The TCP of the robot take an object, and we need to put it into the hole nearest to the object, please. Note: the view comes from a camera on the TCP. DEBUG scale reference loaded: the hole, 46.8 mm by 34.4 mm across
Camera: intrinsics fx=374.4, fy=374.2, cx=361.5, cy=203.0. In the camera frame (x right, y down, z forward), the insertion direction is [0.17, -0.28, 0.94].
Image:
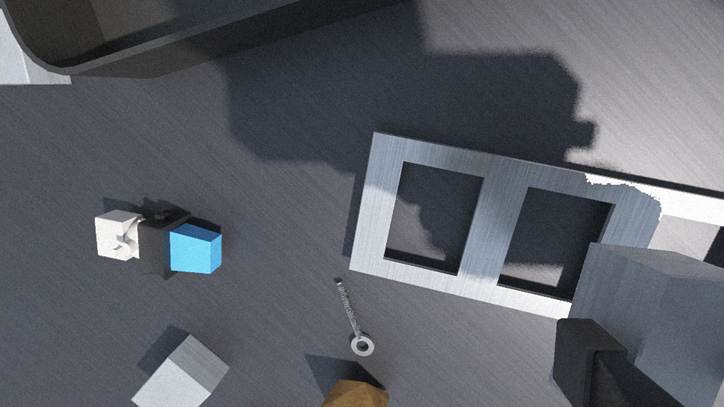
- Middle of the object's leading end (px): (609, 315)
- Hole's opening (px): (552, 247)
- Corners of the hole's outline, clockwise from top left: (528, 186), (616, 204), (575, 304), (496, 285)
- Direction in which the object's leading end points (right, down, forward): [-0.22, -0.23, 0.95]
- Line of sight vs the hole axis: 27.9°
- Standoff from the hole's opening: 52.1 mm
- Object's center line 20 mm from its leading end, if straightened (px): (647, 362)
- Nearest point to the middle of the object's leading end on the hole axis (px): (608, 317)
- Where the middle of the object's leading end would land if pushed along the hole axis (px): (553, 245)

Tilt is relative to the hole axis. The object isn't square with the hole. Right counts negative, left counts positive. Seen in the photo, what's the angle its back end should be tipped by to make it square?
22.6°

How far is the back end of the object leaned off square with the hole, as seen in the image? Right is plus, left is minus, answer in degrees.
22.6°

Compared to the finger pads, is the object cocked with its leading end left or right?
Left

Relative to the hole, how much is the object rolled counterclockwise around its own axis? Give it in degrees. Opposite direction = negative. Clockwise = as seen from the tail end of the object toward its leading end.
-0.1

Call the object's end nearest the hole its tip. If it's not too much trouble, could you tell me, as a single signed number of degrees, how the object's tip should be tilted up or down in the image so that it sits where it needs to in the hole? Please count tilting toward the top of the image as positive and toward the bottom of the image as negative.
+2.6°

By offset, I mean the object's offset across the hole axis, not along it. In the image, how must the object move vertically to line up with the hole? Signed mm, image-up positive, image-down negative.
-0.7 mm

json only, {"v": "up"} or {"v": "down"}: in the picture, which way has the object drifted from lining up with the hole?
{"v": "up"}

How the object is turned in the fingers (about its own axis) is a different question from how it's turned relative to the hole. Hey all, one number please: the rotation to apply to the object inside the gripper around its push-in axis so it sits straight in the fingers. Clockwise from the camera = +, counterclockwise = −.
-10.9°

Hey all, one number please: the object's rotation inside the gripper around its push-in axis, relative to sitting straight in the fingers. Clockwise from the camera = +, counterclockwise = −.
10.9°
